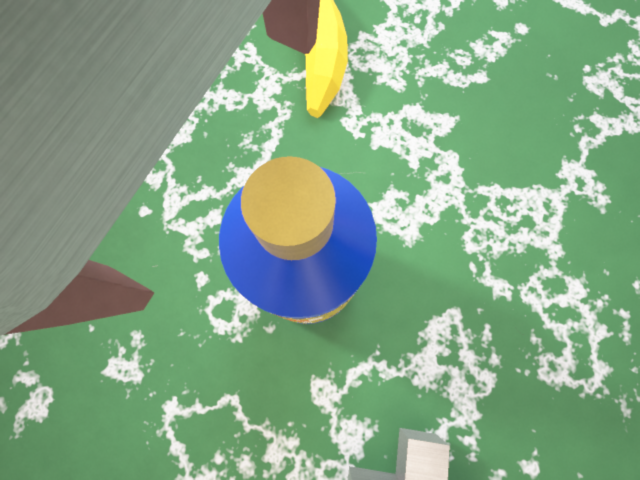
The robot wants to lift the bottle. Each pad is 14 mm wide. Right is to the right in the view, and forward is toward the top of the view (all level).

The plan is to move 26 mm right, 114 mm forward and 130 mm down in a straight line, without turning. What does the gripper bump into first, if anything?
The bottle
